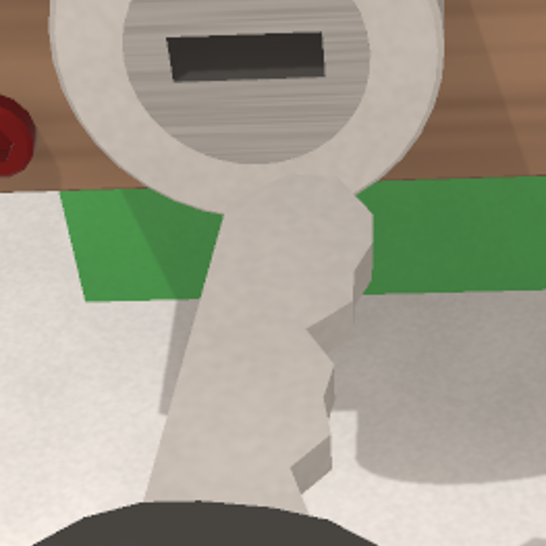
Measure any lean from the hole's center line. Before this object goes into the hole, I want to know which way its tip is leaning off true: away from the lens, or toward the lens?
Toward the lens

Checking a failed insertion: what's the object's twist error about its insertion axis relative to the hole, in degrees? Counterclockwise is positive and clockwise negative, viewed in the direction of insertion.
-3°

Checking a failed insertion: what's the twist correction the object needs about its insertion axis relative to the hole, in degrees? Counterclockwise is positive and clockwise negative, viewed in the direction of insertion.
3°

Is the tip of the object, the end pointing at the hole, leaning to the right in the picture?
Yes

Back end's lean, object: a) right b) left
b

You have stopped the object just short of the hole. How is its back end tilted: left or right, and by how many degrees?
Left, 5°

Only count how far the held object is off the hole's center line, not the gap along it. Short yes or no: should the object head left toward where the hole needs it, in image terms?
Yes

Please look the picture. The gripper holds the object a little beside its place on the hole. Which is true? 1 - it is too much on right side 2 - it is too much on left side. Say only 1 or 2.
1

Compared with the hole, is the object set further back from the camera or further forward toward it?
Further back

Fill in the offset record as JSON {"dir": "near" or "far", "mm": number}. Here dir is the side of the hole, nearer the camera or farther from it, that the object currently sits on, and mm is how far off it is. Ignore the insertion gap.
{"dir": "far", "mm": 1.6}
